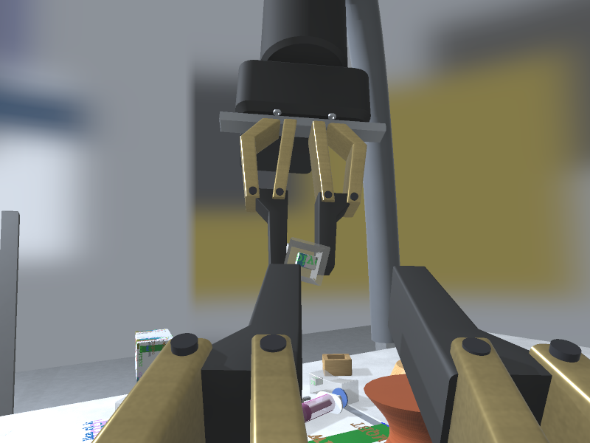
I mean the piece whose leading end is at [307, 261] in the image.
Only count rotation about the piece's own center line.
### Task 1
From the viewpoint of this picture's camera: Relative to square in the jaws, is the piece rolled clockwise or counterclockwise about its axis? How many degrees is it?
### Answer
12° clockwise

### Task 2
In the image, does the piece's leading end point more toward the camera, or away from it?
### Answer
Toward

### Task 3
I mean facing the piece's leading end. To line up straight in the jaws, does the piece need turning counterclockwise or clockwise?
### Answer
Counterclockwise
